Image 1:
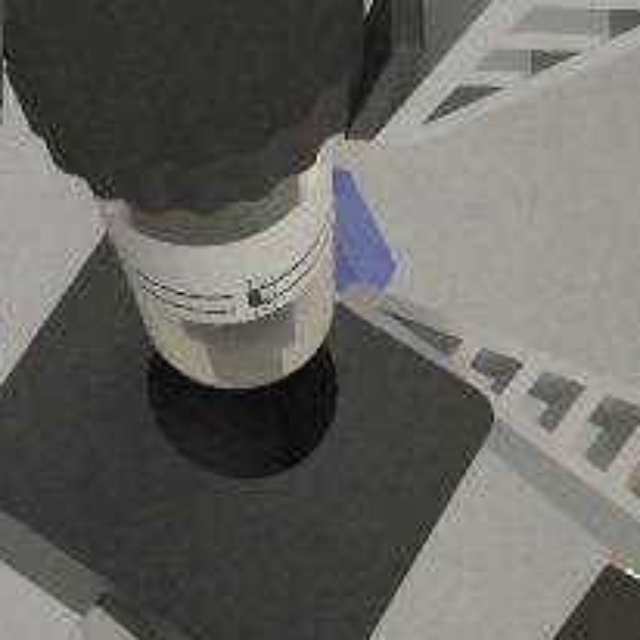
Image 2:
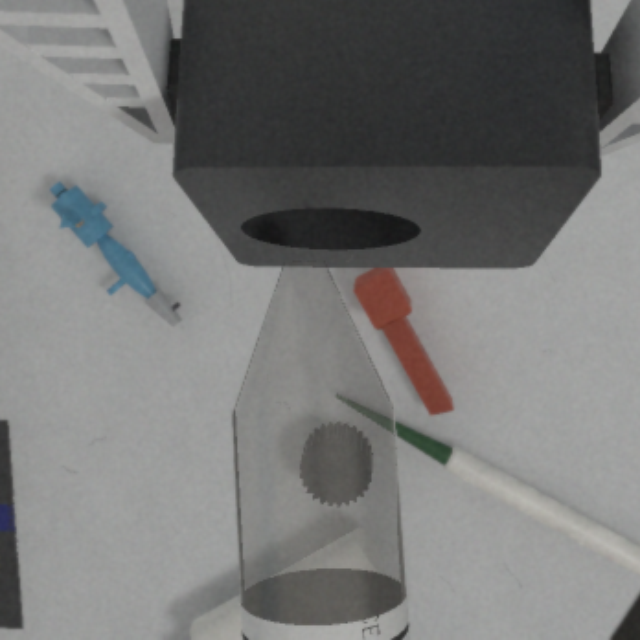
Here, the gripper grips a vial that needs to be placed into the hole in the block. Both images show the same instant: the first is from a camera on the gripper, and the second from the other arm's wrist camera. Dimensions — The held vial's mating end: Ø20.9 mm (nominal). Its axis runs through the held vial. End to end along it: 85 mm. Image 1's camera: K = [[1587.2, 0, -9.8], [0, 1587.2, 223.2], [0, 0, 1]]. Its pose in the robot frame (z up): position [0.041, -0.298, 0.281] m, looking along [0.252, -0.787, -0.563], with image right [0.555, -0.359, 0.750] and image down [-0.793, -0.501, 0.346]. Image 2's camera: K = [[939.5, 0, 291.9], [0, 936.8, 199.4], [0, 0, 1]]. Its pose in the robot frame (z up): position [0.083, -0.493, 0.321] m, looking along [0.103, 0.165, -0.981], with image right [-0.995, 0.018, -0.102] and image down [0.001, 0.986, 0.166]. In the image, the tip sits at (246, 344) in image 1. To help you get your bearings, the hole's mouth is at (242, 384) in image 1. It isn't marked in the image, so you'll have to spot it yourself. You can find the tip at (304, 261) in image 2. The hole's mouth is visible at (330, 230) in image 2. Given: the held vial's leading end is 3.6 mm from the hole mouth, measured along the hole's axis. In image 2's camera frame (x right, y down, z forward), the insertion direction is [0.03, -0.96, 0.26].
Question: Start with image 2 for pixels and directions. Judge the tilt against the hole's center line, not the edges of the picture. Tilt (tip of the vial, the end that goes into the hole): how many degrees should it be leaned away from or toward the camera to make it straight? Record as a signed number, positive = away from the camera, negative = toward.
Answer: 11°
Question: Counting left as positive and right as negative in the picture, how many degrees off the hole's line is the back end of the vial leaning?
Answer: -5°
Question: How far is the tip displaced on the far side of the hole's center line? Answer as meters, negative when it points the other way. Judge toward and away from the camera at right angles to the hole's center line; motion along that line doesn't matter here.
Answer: 0.0024
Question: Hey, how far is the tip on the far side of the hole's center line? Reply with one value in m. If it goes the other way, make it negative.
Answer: 0.0024
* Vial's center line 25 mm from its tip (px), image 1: (232, 276)
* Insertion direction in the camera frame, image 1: [0.01, 0.31, 0.95]
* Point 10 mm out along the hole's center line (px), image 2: (329, 308)
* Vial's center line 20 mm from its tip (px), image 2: (313, 417)
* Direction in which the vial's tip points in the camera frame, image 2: [-0.06, -1.00, 0.08]
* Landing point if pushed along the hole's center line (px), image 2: (304, 234)
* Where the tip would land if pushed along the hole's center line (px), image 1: (242, 351)
